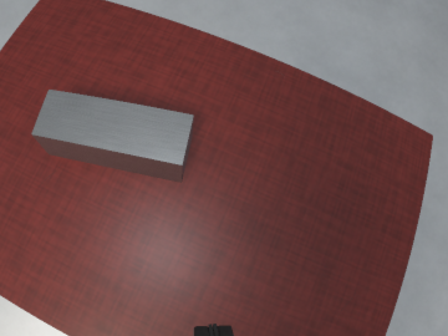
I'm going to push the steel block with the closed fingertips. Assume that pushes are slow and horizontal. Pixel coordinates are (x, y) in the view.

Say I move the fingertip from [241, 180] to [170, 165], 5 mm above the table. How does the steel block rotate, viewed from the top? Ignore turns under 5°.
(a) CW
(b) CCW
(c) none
c
